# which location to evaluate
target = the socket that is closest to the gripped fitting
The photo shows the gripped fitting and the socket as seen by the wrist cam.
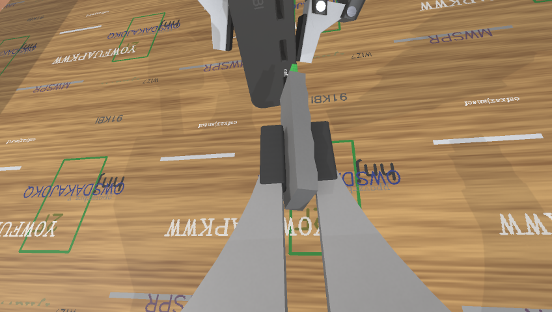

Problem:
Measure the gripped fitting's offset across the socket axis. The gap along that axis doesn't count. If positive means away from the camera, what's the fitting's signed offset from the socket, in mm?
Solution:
-5.8 mm
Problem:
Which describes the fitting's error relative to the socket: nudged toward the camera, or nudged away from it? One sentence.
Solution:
It's nudged toward the camera.
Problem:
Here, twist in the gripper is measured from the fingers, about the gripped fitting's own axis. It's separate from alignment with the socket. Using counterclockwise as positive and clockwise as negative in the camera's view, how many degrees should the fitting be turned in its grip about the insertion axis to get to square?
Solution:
+19°
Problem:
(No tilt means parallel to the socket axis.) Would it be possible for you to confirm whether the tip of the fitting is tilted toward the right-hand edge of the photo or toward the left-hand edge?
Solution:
It is tilted toward the right-hand edge.
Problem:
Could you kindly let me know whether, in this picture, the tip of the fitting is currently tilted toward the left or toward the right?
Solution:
The tip is tilted toward the right.
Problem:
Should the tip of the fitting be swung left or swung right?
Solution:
It should be swung left.
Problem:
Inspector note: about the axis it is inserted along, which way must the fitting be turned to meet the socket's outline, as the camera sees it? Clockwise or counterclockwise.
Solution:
counterclockwise
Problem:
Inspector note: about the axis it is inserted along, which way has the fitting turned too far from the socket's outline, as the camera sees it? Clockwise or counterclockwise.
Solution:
clockwise
